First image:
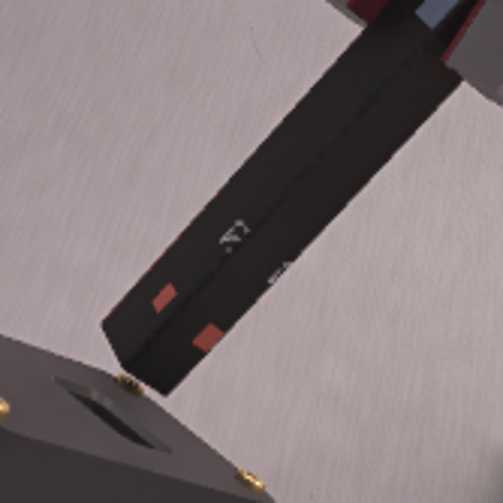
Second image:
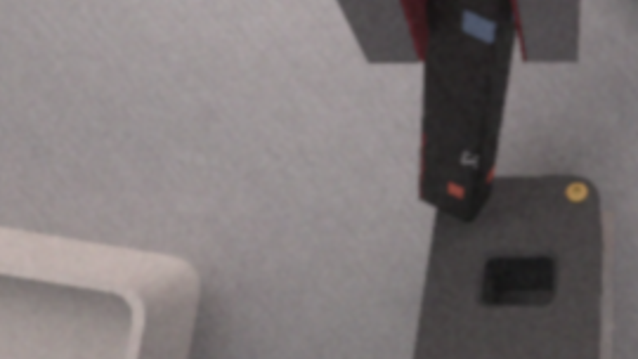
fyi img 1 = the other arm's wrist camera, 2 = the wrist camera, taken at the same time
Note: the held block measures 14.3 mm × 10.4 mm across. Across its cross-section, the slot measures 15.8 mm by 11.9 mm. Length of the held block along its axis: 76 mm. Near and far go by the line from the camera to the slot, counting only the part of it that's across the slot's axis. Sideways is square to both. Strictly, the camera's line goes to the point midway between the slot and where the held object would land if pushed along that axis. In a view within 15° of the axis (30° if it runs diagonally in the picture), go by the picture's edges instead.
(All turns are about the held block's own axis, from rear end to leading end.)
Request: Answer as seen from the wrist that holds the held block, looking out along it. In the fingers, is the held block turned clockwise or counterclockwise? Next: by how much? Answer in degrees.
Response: clockwise, 23°
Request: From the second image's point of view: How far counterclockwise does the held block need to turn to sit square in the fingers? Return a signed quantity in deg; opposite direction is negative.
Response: +23
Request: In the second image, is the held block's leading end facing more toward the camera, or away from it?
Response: away
